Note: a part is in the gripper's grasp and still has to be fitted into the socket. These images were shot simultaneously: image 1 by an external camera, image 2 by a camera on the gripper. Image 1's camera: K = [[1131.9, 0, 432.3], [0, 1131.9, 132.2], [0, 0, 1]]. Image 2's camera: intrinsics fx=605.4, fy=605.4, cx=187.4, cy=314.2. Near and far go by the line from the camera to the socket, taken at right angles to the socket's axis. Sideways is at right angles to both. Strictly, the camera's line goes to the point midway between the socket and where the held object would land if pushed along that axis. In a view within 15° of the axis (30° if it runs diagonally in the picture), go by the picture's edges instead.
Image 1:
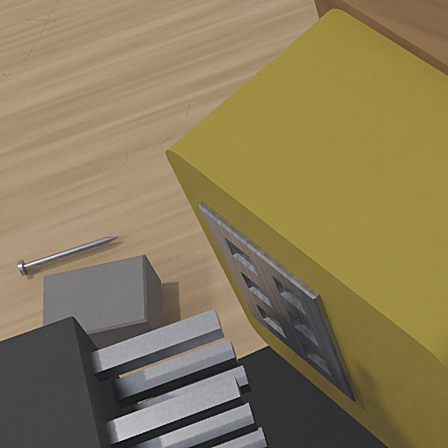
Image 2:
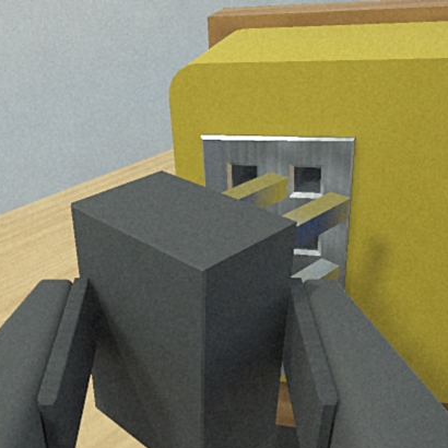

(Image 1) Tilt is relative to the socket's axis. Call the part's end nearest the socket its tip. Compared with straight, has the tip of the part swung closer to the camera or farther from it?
closer

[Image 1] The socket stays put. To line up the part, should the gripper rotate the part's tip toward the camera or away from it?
Rotate the tip 12° away from the camera.

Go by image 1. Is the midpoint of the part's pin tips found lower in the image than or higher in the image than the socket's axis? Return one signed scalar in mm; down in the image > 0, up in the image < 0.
4.8

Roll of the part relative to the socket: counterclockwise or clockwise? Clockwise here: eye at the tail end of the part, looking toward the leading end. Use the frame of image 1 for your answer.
clockwise

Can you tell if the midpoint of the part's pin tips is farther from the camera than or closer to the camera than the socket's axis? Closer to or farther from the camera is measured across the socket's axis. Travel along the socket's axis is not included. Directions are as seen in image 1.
closer

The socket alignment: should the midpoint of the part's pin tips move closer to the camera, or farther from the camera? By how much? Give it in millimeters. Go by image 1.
farther, 6.2 mm

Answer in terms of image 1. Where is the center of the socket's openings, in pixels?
(279, 309)

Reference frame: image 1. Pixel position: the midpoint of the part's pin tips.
(243, 383)

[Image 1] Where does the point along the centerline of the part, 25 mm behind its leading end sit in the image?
(95, 438)

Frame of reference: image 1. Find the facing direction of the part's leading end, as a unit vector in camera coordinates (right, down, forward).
[0.93, -0.32, 0.16]

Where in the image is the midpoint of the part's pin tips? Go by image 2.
(300, 259)

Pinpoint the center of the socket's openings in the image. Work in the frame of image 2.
(274, 238)

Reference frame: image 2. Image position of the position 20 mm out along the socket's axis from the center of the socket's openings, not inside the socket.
(253, 288)

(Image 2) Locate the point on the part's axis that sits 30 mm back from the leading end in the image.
(176, 330)

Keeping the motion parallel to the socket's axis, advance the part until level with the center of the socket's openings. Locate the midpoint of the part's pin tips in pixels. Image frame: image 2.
(311, 225)

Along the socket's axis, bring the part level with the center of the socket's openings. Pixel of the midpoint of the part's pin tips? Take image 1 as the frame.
(303, 323)

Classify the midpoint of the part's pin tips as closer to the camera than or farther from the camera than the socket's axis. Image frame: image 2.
closer

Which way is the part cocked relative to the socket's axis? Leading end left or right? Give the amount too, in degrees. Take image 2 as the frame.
right, 27°
